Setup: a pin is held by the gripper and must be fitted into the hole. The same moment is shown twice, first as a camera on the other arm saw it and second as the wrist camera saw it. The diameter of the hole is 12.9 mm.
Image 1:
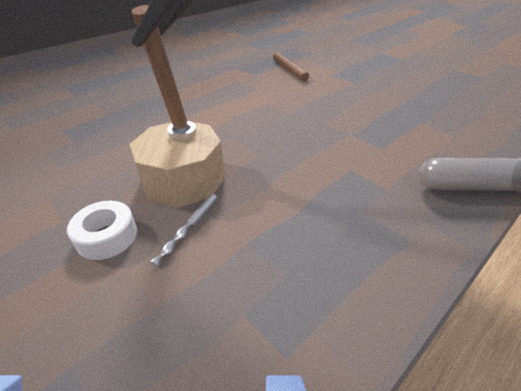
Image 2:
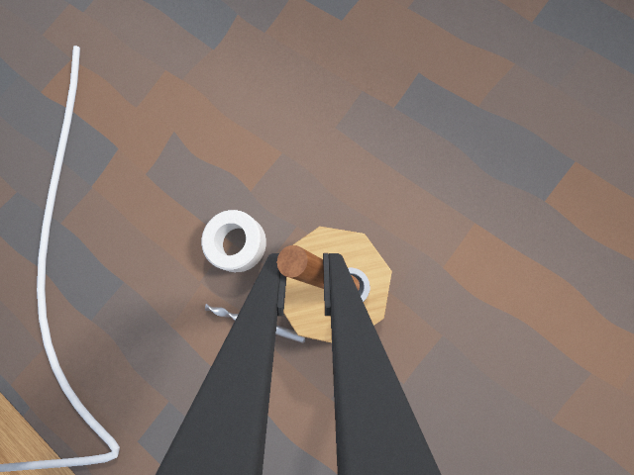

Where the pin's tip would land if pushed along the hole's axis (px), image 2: (349,286)
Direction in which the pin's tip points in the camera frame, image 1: [0.08, 0.62, 0.78]
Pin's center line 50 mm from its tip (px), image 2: (316,271)
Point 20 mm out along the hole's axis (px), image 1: (176,100)
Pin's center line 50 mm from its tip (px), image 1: (157,55)
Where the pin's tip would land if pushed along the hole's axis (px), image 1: (181,128)
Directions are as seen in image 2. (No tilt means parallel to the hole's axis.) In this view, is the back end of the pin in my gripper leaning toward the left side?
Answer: Yes
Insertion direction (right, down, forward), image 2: [0.14, 0.18, 0.97]
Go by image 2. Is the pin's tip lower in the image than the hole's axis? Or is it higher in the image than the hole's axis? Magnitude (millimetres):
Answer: 0.0 mm
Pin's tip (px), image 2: (348,286)
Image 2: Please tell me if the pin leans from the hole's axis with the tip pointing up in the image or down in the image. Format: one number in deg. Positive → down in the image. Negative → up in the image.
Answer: 2
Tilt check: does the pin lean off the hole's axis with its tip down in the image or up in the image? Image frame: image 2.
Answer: Down
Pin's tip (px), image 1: (180,124)
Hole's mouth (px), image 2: (350,286)
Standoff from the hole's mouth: 3.2 mm
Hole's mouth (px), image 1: (181,127)
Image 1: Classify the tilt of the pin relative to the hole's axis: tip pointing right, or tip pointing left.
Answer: Right
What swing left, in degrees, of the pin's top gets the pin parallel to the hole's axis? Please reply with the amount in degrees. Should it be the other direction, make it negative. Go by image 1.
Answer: -6
